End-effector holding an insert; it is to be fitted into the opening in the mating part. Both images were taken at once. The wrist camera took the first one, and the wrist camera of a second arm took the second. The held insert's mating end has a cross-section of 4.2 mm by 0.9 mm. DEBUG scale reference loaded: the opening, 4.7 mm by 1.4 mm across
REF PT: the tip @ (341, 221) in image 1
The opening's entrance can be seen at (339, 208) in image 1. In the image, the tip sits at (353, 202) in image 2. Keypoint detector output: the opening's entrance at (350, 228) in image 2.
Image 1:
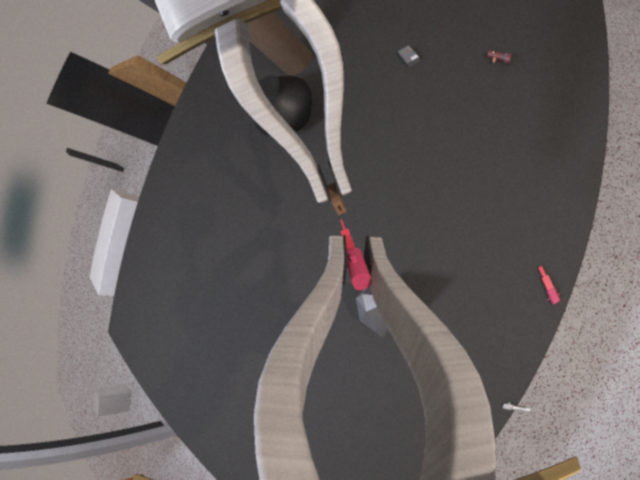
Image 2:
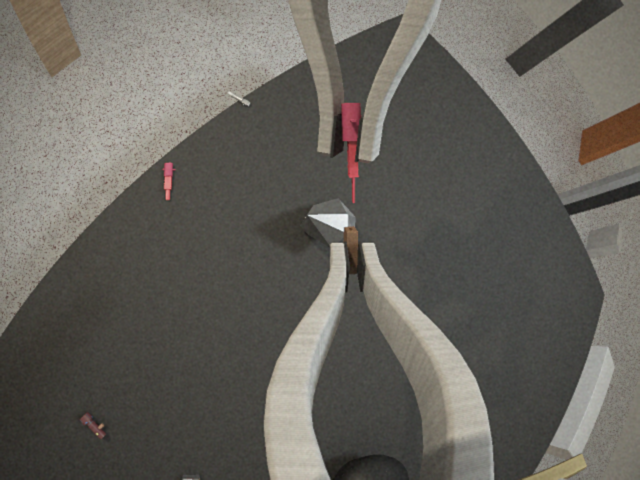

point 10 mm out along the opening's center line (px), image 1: (342, 218)
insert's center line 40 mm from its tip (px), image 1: (358, 269)
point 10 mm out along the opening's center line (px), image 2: (350, 210)
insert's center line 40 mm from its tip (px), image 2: (351, 120)
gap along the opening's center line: 14.5 mm
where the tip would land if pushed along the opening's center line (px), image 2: (353, 229)
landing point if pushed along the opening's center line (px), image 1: (337, 207)

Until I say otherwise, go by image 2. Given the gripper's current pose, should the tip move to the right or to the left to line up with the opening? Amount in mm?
left, 1.2 mm

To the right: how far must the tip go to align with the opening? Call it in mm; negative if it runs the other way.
-1.2

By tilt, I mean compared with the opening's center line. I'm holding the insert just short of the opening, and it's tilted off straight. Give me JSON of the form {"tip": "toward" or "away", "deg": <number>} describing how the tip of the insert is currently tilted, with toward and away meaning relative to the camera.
{"tip": "away", "deg": 2}

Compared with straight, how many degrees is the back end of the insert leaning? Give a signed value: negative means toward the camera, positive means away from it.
-2°
